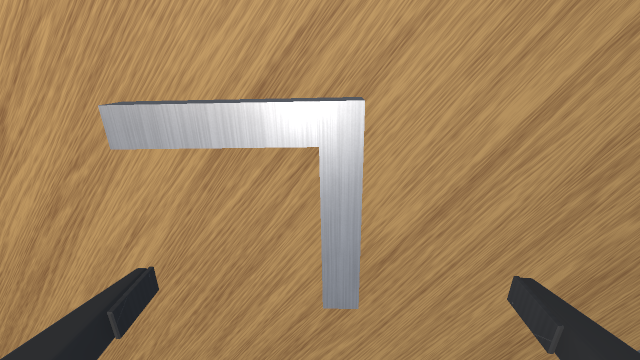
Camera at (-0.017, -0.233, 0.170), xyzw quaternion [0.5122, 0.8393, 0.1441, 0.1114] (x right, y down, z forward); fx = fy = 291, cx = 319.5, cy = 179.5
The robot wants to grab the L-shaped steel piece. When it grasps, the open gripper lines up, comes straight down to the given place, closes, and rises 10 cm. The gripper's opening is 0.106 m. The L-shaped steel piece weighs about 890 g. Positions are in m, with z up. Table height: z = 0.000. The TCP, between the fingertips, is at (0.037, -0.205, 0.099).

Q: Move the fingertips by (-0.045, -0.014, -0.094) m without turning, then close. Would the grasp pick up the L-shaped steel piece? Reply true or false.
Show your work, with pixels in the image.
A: Open fingertips: (248, 95) and (444, 96)
Their height above the table: 0.006 m
Way in: a finger hits the L-shaped steel piece at (241, 106).
Answer: false
